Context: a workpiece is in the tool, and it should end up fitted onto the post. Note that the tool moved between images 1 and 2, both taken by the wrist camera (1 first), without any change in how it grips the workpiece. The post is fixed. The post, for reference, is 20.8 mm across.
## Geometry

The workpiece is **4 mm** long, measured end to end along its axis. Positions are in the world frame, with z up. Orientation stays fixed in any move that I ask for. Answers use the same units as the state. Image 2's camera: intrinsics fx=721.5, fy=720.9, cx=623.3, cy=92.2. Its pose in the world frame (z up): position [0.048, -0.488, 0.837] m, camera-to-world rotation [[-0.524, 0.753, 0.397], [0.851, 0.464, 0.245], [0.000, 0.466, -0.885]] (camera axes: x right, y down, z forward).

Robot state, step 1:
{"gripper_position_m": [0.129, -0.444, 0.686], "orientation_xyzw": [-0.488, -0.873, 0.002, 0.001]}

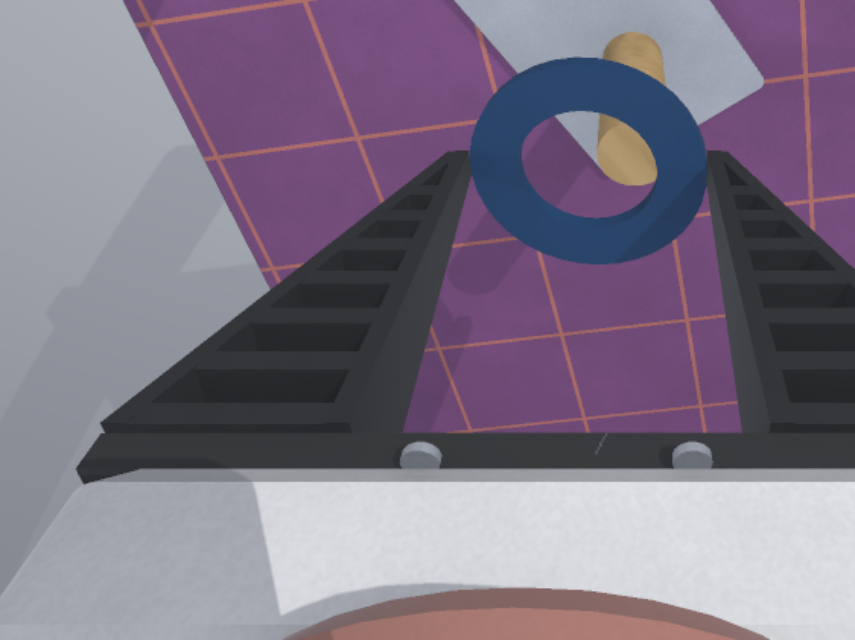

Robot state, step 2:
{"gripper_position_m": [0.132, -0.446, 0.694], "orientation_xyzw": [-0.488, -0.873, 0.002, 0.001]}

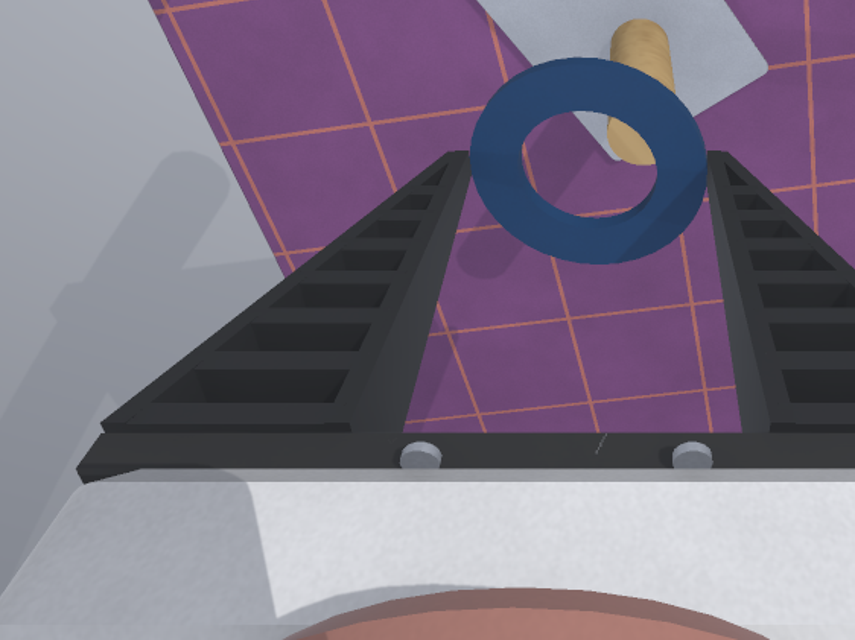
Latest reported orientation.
[-0.488, -0.873, 0.002, 0.001]

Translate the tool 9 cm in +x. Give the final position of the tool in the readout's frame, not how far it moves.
[0.222, -0.446, 0.694]

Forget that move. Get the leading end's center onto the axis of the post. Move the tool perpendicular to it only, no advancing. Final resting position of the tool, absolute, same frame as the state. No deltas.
[0.134, -0.429, 0.694]
